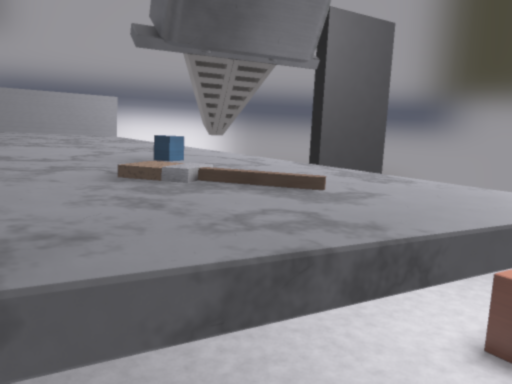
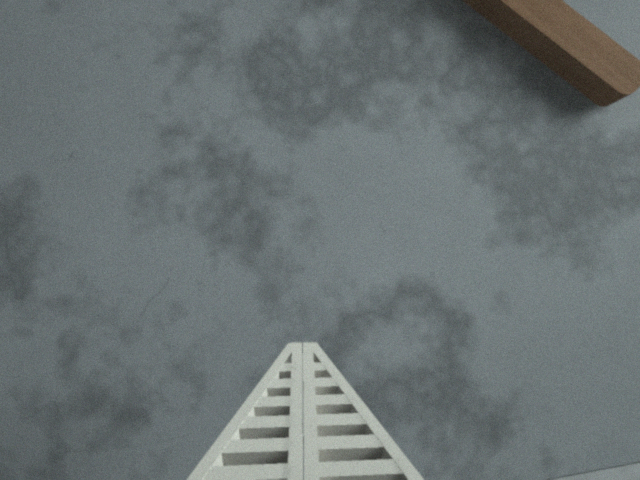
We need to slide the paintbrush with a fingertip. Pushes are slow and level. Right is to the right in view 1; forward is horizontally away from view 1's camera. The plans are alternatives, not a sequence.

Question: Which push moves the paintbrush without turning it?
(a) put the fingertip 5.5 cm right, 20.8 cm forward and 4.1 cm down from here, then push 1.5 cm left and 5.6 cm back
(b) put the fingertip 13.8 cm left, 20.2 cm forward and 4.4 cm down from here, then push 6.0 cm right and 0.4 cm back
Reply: (b)

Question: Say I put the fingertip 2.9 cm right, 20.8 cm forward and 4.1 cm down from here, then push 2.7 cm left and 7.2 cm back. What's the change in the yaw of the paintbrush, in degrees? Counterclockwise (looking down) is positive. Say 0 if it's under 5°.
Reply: -35

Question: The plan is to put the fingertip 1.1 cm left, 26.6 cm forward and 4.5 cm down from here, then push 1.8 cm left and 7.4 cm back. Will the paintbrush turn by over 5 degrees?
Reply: No.

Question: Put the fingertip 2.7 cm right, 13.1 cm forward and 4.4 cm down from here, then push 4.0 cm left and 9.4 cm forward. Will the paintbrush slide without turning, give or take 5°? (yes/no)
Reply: no

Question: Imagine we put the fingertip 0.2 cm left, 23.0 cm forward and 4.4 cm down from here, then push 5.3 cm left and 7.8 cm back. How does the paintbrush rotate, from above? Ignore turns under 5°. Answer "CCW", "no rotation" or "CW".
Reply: CW

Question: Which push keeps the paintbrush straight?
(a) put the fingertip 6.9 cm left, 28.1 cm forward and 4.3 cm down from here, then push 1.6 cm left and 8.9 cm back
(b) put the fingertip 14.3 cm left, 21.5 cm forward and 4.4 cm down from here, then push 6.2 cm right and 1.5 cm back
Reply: (b)

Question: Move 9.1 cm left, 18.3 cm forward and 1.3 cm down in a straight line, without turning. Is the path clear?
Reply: Yes.

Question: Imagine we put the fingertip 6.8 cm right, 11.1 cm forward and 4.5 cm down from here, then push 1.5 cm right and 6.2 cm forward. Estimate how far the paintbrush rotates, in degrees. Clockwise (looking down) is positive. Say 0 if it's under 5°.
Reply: -12

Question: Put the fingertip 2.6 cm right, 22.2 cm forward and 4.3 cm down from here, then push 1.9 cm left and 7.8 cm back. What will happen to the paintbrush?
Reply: It slides, and turns clockwise by about 30° (seen from above).

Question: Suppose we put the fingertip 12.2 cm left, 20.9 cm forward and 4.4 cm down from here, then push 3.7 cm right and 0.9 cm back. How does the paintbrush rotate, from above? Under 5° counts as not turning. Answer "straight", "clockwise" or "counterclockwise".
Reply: straight

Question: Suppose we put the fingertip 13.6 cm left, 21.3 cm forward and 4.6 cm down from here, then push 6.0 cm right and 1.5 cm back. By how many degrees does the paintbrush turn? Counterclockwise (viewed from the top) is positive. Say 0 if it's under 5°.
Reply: 0
